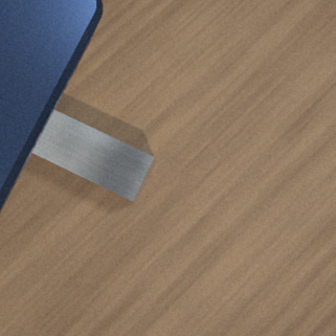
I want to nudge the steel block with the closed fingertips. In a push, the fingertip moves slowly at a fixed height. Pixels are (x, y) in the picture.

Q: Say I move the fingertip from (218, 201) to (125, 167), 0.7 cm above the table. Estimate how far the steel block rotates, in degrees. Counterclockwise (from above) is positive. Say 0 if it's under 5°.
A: 0
